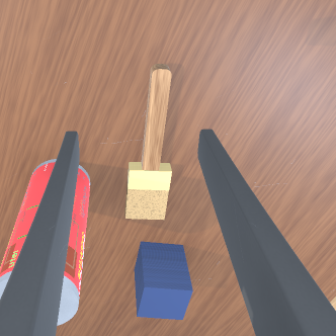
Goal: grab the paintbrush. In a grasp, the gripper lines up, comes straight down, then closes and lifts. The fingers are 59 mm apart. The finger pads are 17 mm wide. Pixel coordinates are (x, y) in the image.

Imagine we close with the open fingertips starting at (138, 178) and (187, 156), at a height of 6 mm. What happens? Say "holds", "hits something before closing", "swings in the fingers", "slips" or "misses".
hits something before closing
